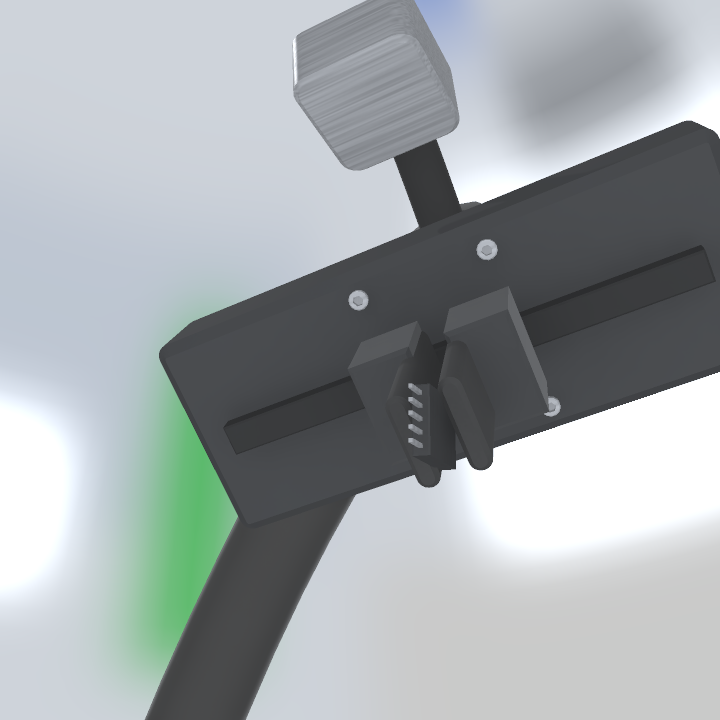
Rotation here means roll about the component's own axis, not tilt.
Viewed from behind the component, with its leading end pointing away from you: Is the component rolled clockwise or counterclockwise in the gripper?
Counterclockwise
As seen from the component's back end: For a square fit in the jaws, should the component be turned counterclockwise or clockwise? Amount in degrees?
Clockwise, 15°
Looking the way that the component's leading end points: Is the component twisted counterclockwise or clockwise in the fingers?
Counterclockwise
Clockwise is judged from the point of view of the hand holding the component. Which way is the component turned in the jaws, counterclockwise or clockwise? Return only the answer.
Counterclockwise
